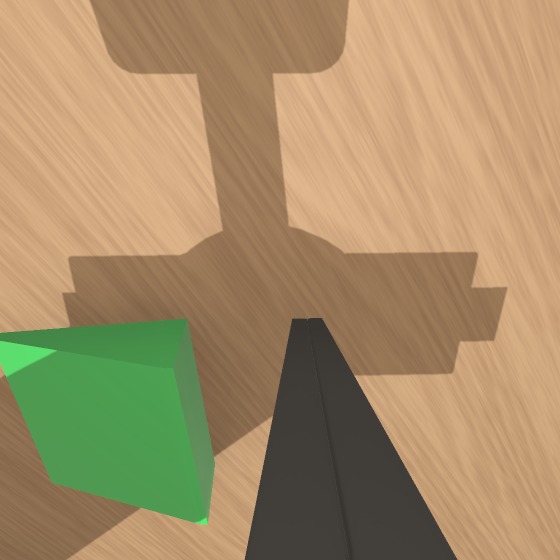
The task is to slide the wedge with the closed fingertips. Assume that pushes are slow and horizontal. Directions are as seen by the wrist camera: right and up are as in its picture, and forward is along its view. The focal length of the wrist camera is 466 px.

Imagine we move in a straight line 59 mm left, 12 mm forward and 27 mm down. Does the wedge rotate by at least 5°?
Yes
